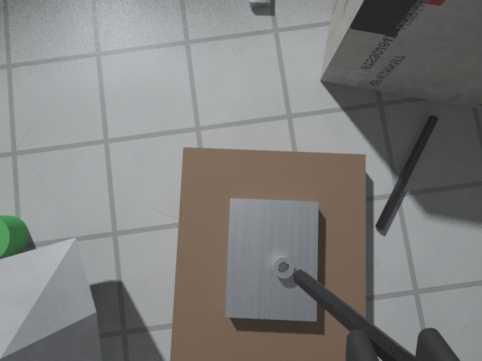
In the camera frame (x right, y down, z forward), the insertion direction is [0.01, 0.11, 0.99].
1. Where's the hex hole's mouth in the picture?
(283, 267)
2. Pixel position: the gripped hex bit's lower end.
(299, 276)
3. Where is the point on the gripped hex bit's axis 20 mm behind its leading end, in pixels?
(332, 303)
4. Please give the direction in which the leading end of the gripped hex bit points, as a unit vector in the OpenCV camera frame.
[-0.29, -0.10, 0.95]
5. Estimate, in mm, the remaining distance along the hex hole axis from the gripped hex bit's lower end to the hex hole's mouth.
Unclear when looking along the axis: about 37 to 55 mm. A look from the side would settle it.
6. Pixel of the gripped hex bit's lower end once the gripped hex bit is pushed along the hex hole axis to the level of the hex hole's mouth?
(283, 259)
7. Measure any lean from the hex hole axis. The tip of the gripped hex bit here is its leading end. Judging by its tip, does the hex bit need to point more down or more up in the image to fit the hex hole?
down
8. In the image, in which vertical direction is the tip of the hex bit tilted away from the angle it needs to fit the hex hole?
Up
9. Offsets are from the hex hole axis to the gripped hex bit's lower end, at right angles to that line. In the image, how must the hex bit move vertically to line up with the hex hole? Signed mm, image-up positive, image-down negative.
-3.7 mm
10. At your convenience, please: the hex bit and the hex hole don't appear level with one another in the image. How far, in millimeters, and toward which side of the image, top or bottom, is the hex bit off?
Toward the top, 3.7 mm
